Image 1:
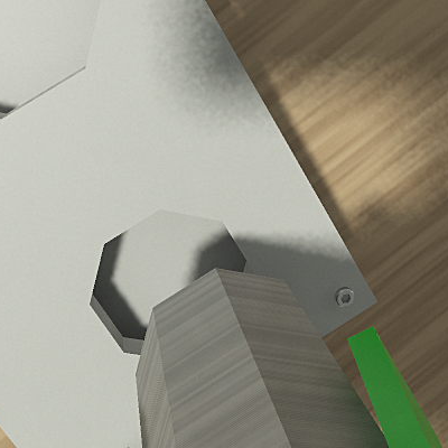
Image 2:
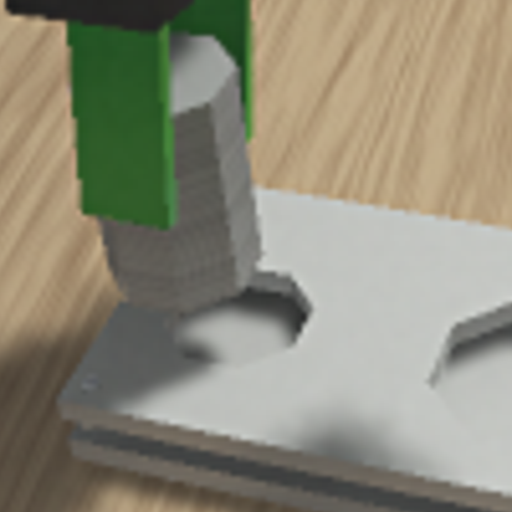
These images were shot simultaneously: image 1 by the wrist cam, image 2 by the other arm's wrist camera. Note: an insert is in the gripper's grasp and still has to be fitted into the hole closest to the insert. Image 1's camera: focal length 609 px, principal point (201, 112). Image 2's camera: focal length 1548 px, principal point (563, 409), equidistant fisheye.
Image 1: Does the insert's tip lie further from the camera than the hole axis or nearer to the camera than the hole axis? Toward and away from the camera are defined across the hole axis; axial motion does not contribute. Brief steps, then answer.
Image 1: tip at (227, 353), hole at (172, 287)
Image 2: tip at (185, 263), hole at (238, 315)
Let g be the gap along the axis, d the offset away from image 1's camera, and s the offset to the right in image 1
s ≈ 6.3 mm
In image 1 it looks 13.0 mm out along the axis: 0.45 g + 0.89 d - 0.05 s = 13.0
In image 2 it looks 12.3 mm out along the axis: 0.75 g + 0.46 d - 0.48 s = 12.3
Solving: g = 16.3 mm, d = 6.7 mm
So: further
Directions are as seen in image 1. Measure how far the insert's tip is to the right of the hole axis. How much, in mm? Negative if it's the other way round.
6.3
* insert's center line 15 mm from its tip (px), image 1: (248, 410)
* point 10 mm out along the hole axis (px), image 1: (178, 312)
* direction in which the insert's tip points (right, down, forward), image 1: [-0.16, -0.18, 0.97]
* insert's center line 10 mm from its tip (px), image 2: (178, 225)
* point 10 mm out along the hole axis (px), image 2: (233, 279)
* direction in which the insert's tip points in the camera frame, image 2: [-0.02, 0.70, 0.71]
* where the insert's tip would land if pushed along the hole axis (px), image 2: (196, 321)
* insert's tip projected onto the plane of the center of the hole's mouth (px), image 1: (211, 307)
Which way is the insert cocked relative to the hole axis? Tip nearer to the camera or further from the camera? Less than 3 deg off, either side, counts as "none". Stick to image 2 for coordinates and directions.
none
